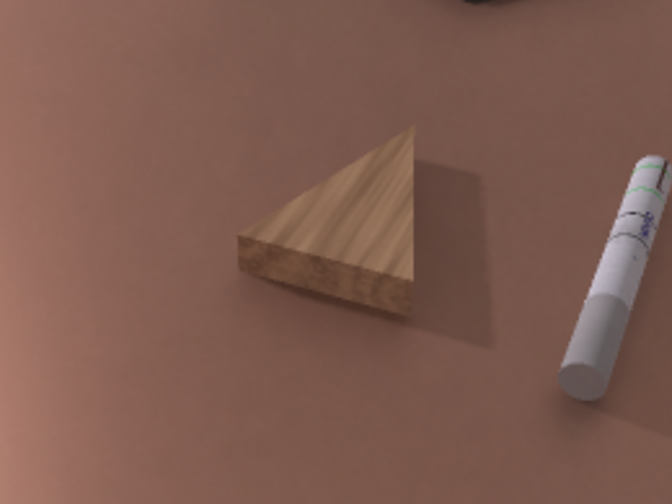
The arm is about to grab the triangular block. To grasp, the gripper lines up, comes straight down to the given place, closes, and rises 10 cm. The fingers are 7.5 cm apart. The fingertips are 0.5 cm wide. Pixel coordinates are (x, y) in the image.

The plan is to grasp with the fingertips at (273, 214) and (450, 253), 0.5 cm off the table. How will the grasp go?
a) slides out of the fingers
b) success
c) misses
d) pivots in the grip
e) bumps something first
b
